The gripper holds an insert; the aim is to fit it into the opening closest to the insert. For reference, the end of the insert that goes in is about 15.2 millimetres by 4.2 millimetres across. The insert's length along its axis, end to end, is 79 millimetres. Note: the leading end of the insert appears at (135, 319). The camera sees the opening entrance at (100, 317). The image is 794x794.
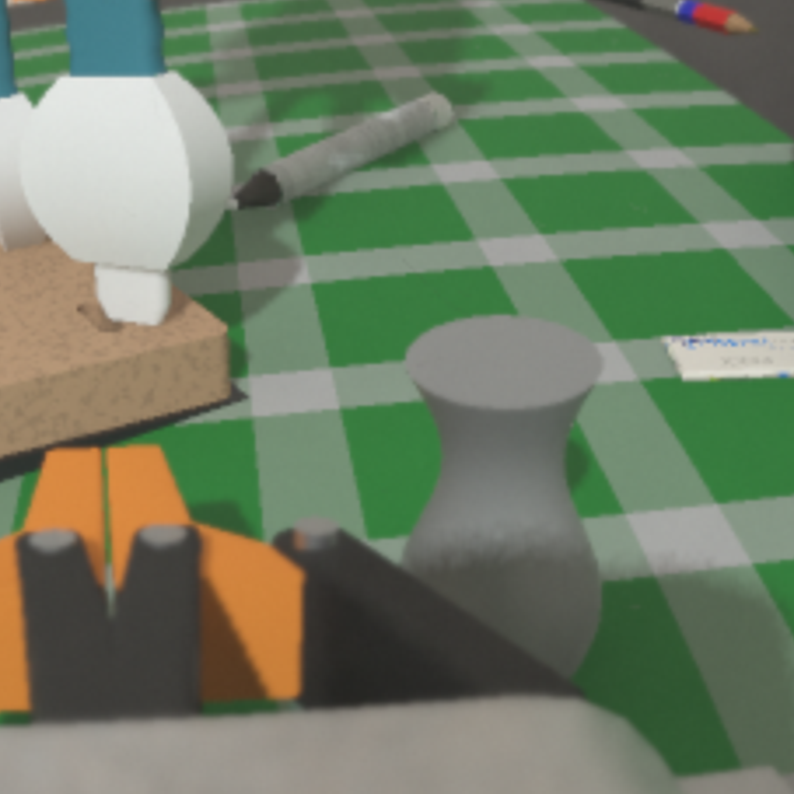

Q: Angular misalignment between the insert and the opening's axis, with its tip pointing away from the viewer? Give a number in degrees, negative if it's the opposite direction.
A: -5
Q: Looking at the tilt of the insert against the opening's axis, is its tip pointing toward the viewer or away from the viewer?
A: toward
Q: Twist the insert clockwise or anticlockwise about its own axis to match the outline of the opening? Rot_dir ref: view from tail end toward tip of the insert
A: clockwise
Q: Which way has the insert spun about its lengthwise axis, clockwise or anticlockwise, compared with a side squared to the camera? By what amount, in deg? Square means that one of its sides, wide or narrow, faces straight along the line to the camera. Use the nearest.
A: 34 deg clockwise
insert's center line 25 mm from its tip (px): (125, 184)
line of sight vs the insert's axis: 72 deg
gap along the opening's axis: 0 mm
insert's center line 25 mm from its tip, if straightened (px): (124, 187)
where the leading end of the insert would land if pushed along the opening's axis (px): (135, 321)
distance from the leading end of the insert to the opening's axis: 7 mm
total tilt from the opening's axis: 5 deg
